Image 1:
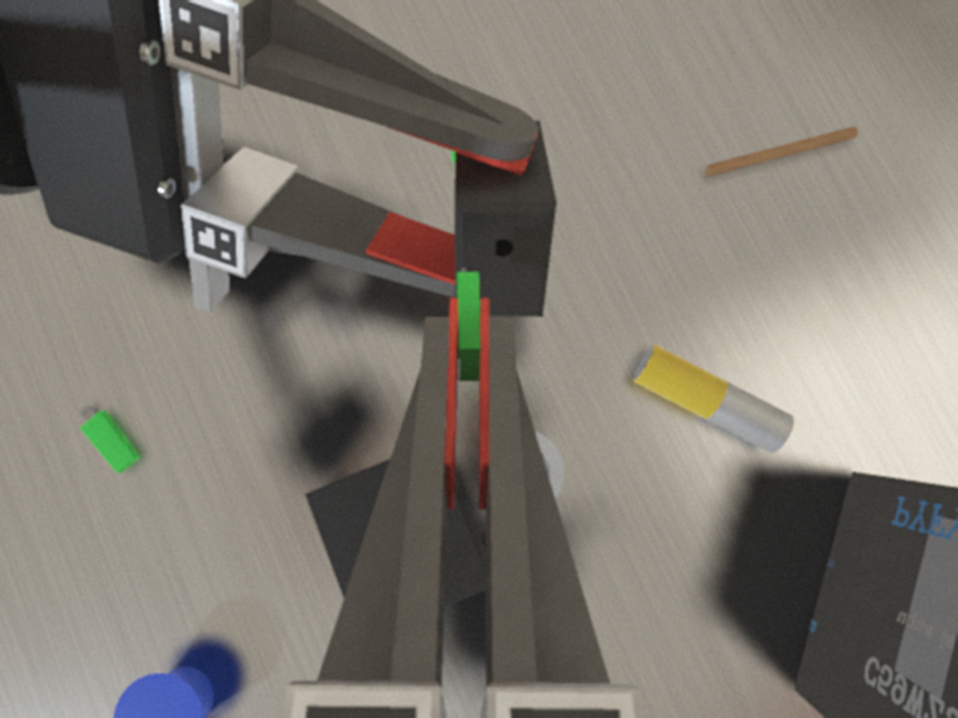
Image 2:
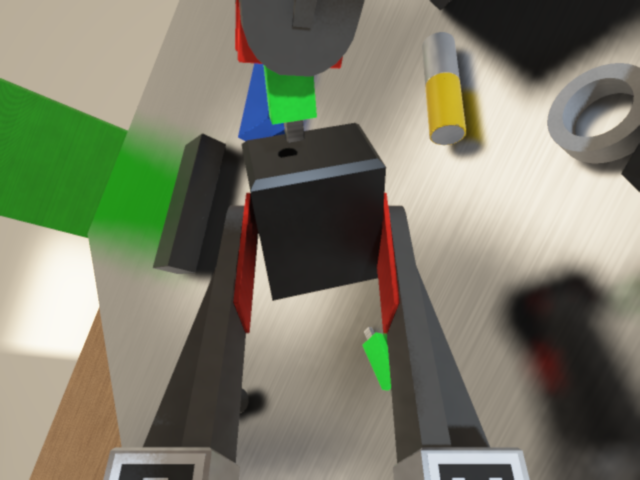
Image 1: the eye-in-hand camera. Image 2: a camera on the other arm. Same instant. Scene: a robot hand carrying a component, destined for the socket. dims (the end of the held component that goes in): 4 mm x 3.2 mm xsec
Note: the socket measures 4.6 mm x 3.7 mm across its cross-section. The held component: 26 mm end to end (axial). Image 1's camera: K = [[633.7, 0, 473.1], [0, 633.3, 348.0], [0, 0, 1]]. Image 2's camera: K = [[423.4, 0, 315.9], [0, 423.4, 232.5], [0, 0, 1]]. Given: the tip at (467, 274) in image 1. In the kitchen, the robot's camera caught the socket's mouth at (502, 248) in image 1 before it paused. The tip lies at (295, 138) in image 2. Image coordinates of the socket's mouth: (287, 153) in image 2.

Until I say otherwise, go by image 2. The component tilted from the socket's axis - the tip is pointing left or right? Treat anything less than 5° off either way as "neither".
neither
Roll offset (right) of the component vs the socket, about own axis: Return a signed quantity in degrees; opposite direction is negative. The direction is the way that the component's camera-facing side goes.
0
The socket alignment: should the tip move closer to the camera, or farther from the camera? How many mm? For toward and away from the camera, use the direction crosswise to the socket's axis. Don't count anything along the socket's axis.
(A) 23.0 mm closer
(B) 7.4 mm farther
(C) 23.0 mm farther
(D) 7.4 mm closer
B
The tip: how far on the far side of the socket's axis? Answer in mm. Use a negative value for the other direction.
-7.4
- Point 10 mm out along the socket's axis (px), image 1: (505, 277)
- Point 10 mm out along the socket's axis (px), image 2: (283, 113)
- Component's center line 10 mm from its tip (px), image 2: (290, 93)
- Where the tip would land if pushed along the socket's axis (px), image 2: (298, 169)
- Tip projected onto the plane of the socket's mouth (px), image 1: (466, 252)
